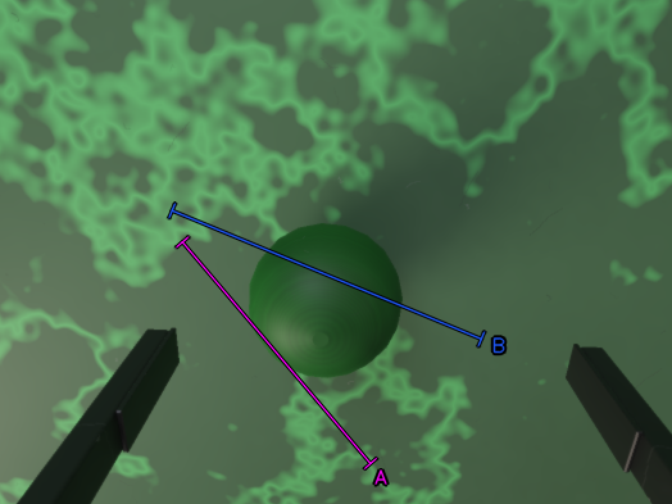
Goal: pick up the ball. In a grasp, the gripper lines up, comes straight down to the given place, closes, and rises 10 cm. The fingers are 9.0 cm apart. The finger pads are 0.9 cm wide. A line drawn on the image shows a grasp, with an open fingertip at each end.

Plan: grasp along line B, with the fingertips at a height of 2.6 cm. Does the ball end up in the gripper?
Yes.
